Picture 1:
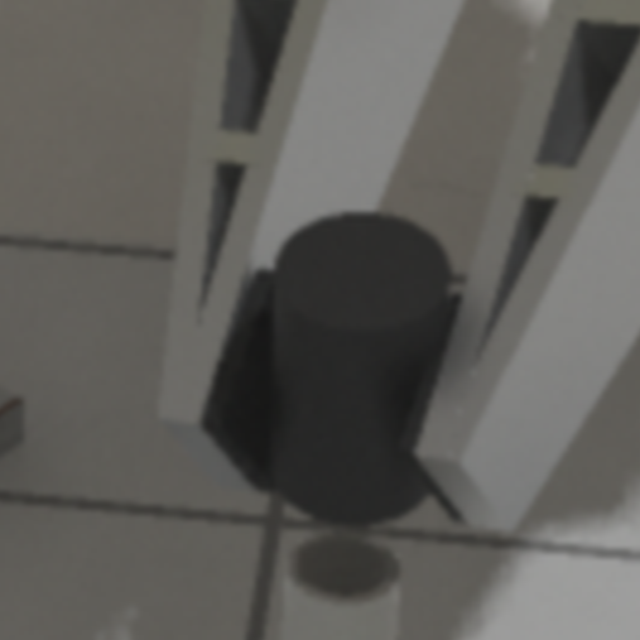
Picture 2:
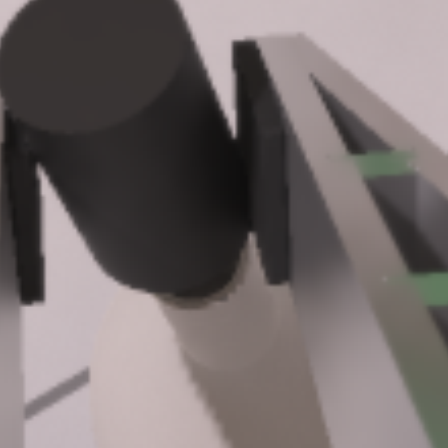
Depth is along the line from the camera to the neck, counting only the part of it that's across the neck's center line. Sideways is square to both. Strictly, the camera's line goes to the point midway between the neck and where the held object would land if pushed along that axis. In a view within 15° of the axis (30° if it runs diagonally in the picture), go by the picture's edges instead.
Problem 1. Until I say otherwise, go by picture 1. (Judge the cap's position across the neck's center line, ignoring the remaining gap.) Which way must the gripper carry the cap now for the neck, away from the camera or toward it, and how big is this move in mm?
Toward the camera, 0.8 mm.
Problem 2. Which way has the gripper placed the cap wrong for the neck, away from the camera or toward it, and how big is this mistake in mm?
Away from the camera, 0.8 mm.
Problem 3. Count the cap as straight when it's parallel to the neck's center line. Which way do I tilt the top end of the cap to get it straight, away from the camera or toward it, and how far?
Away from the camera, 7 degrees
